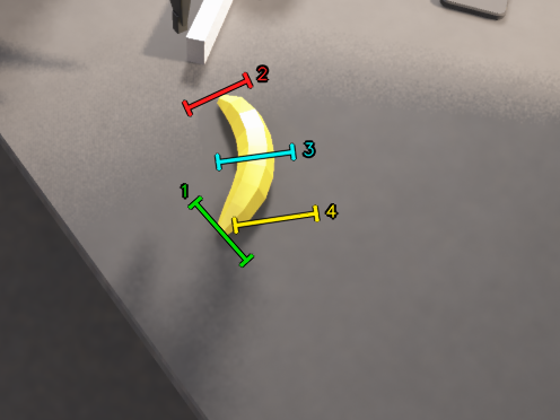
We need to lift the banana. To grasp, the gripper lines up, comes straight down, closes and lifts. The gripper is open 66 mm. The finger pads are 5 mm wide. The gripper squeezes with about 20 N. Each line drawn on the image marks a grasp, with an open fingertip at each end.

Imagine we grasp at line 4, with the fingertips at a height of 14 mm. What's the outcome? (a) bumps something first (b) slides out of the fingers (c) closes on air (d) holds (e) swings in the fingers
a
